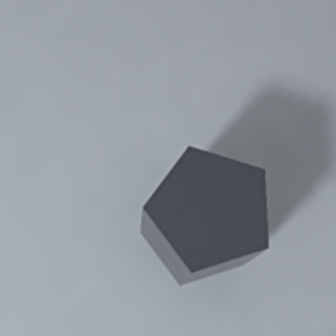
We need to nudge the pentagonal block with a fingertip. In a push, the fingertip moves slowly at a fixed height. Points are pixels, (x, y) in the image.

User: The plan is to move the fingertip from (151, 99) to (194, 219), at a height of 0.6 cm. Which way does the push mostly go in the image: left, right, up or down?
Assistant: down

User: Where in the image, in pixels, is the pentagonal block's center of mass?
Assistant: (203, 221)

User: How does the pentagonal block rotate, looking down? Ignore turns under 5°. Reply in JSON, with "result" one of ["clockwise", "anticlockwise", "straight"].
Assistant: {"result": "straight"}
